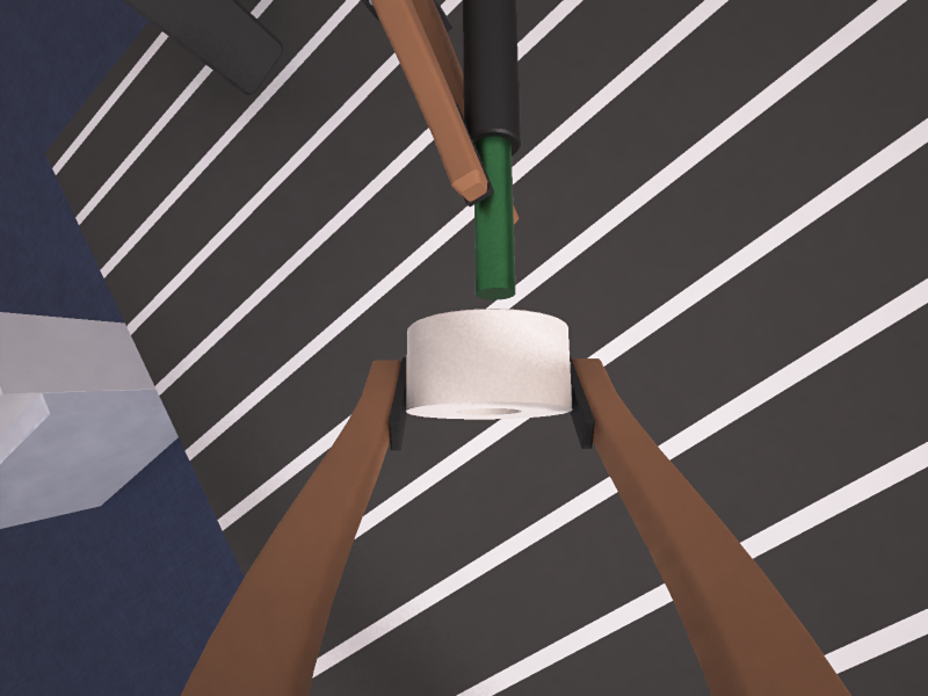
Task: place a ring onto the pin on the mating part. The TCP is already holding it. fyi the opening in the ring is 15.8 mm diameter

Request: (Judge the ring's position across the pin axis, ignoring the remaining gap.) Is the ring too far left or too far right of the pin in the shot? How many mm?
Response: Left, 2.2 mm
